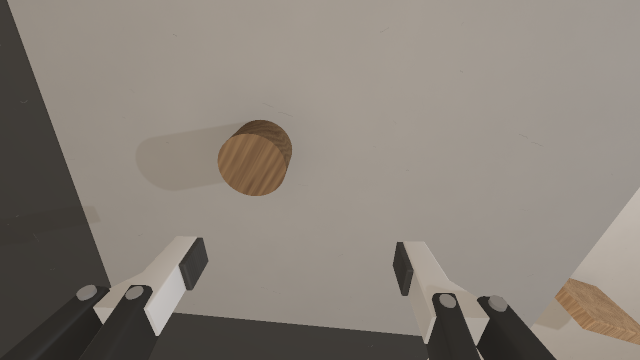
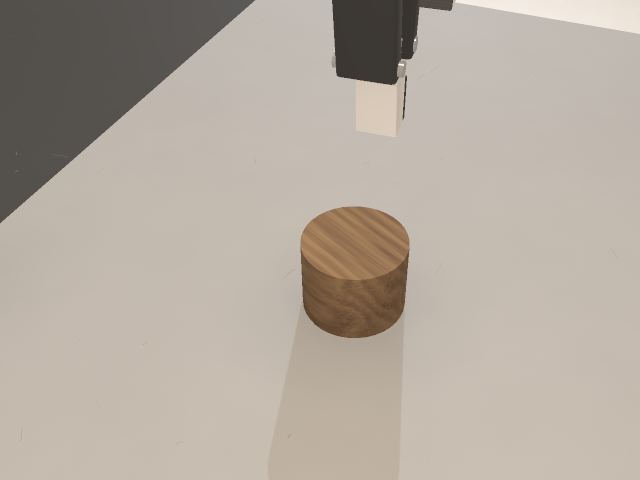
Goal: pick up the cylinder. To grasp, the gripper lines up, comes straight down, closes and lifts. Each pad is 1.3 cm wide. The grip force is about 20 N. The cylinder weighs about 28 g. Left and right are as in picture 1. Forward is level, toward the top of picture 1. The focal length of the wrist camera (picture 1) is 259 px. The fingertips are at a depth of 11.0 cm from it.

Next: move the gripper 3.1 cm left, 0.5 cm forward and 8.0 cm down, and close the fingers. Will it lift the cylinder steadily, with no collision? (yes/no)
yes

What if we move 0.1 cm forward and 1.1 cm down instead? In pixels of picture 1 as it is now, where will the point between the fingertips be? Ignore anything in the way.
[301, 233]

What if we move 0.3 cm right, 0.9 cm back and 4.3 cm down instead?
[312, 210]
